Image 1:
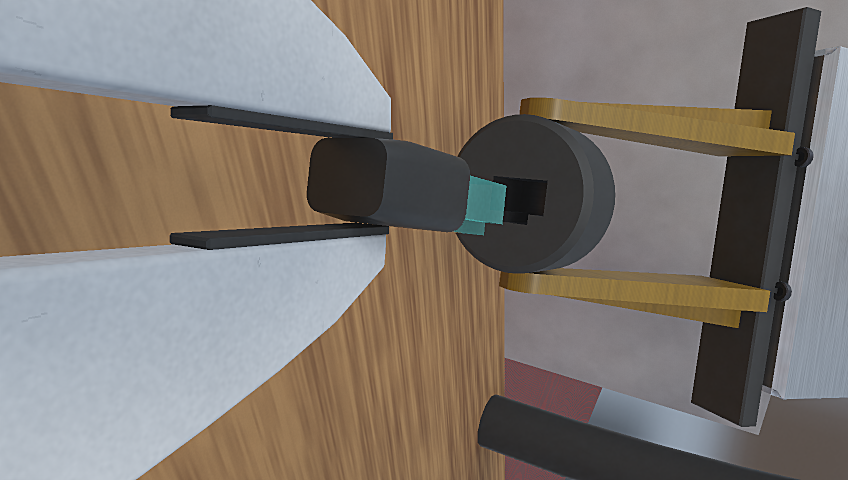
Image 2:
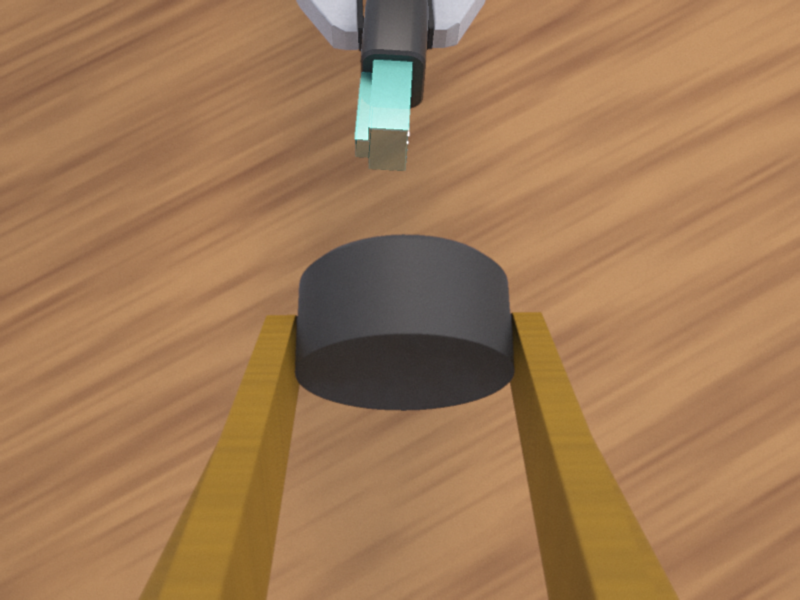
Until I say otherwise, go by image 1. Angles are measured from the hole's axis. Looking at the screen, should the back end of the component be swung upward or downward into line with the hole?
downward
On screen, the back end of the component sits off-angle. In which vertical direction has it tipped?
Up
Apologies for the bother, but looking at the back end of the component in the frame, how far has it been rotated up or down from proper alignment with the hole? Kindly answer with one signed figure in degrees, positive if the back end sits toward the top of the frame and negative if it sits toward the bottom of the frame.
+3°
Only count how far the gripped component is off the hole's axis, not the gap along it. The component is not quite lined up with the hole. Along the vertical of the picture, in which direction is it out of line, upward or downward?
Downward
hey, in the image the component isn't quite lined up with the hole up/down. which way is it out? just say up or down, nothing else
down
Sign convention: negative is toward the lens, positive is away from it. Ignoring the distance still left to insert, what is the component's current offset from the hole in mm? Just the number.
-2.5
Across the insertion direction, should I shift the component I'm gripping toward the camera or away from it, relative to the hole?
I should shift it away from the camera.
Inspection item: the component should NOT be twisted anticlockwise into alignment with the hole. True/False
True
